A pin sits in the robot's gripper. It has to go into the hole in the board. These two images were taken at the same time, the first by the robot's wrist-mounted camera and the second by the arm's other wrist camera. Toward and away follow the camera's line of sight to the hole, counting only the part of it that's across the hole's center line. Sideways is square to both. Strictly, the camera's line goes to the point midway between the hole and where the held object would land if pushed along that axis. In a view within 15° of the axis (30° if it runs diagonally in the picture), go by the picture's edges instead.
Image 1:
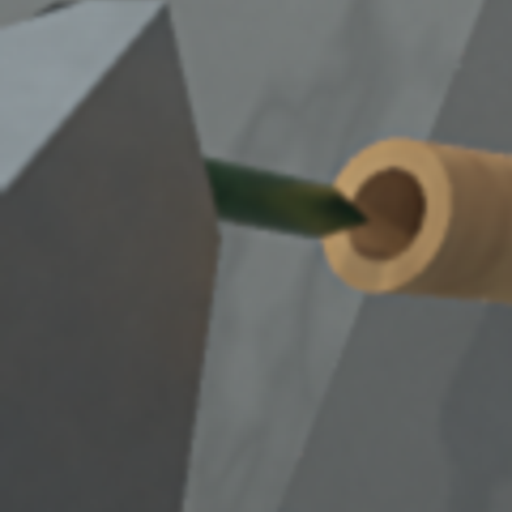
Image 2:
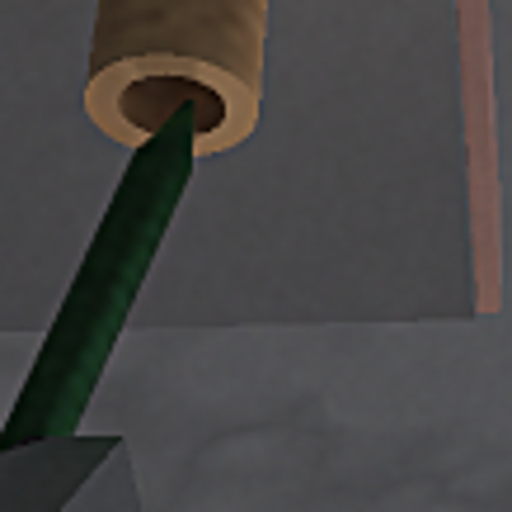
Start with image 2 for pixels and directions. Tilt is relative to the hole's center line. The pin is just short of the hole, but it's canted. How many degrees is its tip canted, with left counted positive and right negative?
-13°
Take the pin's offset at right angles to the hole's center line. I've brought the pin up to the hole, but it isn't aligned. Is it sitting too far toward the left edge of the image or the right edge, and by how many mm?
The right edge, 0.8 mm
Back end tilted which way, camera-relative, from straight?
Away from the camera.
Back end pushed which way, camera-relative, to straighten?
Toward the camera.
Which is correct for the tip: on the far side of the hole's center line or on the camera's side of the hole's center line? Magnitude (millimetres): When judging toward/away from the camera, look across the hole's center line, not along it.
0.8 mm to the camera's side
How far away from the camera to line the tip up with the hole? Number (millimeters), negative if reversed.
0.8
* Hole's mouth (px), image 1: (386, 214)
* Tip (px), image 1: (365, 220)
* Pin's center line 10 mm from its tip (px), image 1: (258, 198)
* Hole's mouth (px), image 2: (172, 106)
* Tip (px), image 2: (191, 101)
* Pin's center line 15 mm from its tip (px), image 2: (89, 322)
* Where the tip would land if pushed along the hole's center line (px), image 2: (191, 99)
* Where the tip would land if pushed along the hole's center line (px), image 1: (368, 221)
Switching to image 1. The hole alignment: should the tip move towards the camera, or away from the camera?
Towards
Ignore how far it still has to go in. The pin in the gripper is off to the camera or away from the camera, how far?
Away from the camera, 1.1 mm.
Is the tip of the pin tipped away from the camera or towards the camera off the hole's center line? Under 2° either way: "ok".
Away
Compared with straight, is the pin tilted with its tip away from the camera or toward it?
It's tilted with its tip away from the camera.
